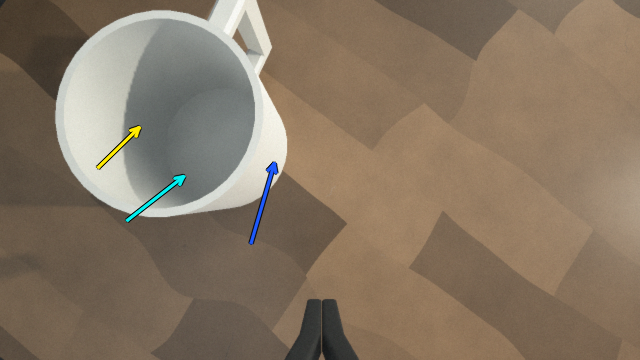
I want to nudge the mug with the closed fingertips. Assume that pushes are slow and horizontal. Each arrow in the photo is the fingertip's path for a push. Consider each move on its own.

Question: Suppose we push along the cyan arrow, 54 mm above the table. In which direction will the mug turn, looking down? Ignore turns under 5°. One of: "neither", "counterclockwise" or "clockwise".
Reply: counterclockwise

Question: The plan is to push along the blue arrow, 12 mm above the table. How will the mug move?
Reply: It slides, and turns counterclockwise by about 20° (seen from above).

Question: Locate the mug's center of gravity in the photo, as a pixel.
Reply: (209, 126)
